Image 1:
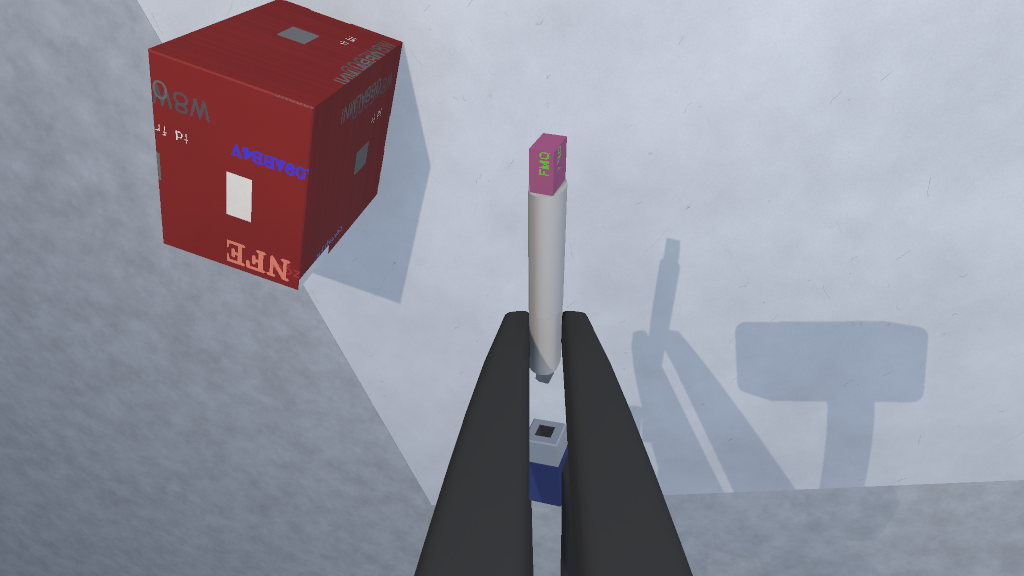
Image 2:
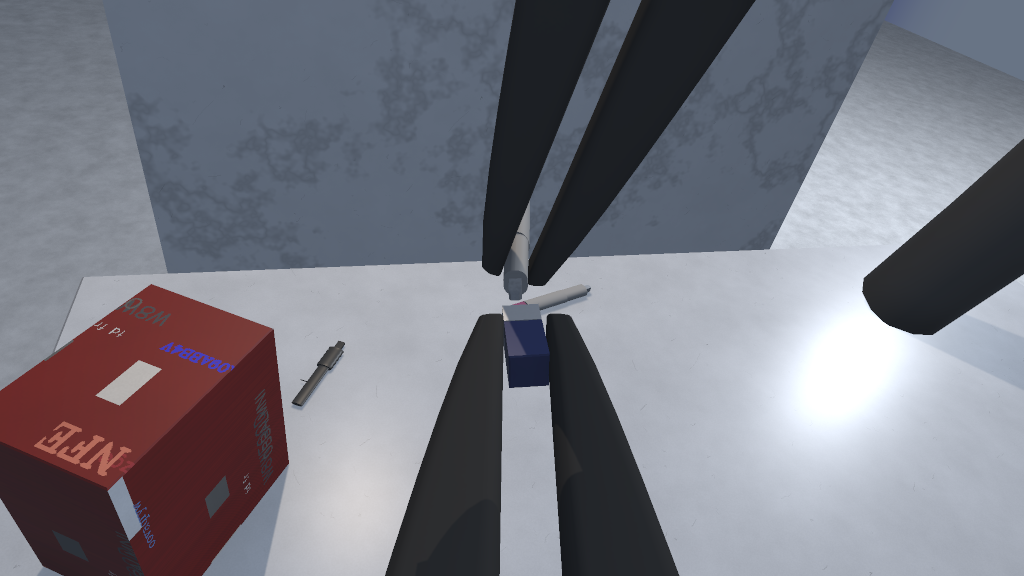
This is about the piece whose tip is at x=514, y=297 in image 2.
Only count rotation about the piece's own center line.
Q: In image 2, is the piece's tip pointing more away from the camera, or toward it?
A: Toward
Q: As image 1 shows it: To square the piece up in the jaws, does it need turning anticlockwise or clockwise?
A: Anticlockwise
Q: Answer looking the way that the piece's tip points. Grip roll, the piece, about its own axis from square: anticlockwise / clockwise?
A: Clockwise
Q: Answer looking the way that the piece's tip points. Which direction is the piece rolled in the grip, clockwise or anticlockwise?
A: Clockwise
